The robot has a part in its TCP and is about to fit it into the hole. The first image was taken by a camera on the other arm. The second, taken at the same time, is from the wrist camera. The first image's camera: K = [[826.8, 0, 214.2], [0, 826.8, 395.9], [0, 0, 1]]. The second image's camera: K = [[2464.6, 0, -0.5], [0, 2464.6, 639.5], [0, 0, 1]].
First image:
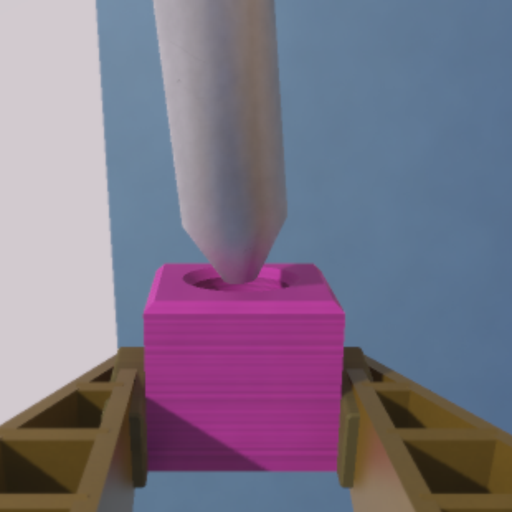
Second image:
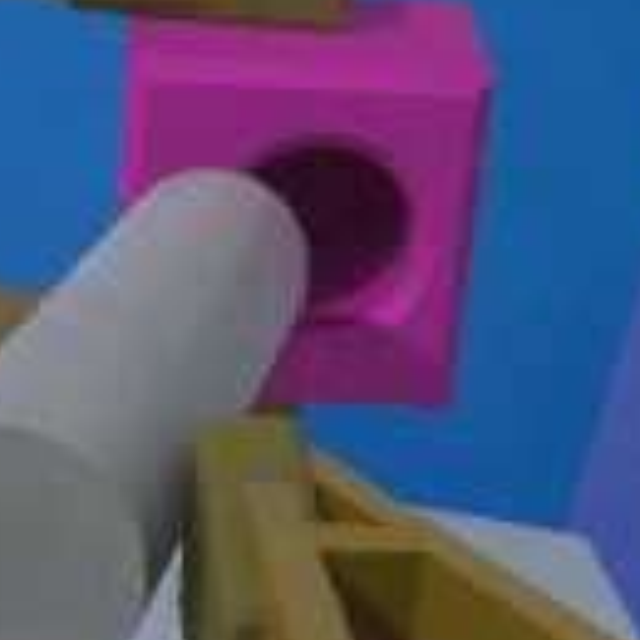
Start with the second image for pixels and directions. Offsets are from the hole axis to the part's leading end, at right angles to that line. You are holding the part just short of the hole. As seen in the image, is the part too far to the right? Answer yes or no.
No
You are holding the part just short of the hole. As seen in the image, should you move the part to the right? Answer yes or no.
Yes
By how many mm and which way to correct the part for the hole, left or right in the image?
8.4 mm right
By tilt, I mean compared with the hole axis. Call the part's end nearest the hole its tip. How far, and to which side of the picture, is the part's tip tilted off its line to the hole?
8.5° to the right
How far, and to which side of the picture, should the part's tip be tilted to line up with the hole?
8.5° to the left
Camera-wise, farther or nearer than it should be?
Nearer
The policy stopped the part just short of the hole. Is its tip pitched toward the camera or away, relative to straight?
Its tip is pitched away from the camera.
